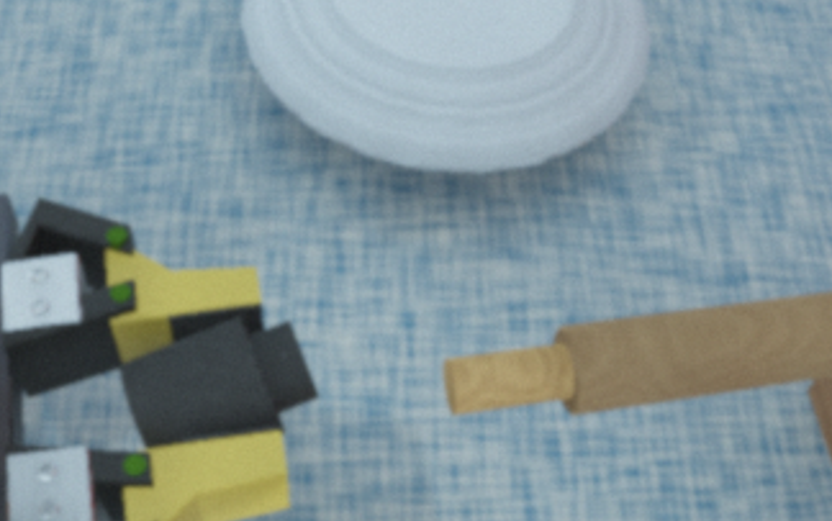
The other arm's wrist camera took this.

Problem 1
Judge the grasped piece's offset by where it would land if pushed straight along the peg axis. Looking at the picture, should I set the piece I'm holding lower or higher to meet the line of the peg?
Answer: lower

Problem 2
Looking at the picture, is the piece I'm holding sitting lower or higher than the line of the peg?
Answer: higher

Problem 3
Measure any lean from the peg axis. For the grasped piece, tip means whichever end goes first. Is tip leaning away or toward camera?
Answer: toward

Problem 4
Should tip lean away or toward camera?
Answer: away

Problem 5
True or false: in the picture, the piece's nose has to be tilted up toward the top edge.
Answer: False
